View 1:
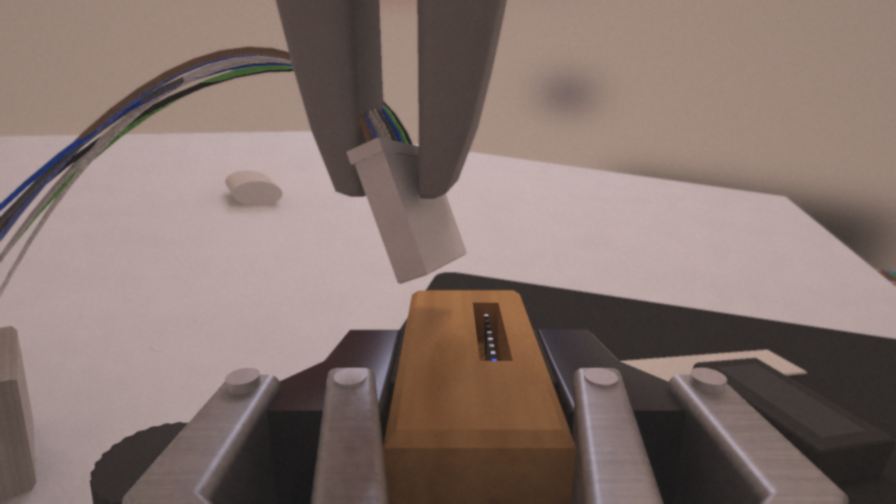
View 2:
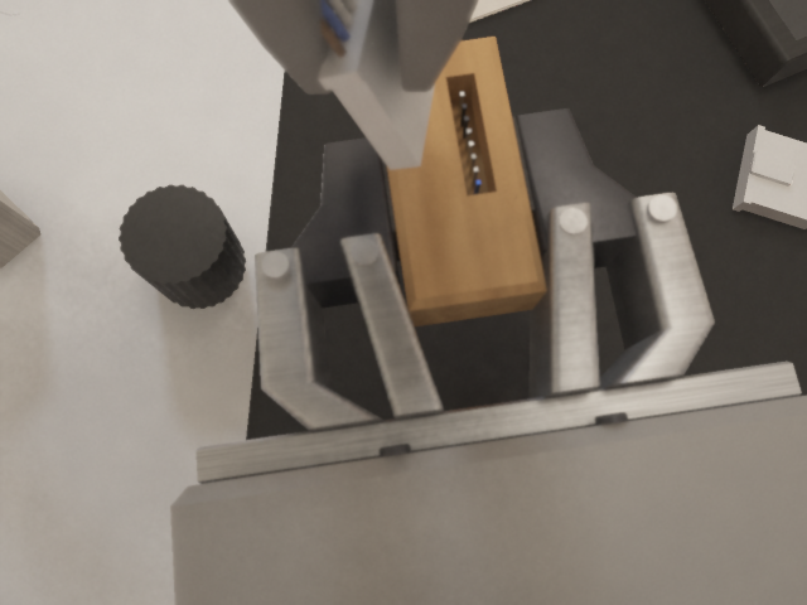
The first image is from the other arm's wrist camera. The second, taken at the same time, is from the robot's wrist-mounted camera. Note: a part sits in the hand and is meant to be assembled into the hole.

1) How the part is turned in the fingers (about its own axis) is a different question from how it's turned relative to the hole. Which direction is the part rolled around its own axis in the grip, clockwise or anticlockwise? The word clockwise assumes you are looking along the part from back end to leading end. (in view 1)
Clockwise

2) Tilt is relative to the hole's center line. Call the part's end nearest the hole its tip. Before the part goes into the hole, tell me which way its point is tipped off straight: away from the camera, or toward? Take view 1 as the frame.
Toward

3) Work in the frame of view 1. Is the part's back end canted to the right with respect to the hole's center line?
No

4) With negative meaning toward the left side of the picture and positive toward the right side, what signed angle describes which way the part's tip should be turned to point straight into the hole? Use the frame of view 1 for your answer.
-20.2°

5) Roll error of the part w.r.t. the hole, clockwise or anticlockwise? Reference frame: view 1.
Clockwise
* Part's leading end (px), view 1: [436, 267]
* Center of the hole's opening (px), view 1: [490, 327]
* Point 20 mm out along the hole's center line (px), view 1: [493, 218]
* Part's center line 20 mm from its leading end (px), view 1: [397, 156]
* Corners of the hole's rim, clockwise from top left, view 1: [472, 302], [498, 302], [513, 360], [479, 360]
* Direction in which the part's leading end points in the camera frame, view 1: [0.34, 0.94, 0.03]
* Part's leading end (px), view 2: [417, 108]
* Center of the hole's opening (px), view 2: [470, 133]
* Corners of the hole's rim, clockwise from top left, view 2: [445, 77], [474, 72], [497, 191], [466, 196]
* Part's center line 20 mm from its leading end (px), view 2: [359, 8]
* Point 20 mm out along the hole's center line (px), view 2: [480, 65]
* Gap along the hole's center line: 11.5 mm
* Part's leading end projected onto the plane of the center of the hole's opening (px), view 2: [418, 142]
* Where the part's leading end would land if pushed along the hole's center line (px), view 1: [437, 328]

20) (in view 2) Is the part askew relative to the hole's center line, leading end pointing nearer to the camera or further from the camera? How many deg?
Nearer, 10.8 degrees
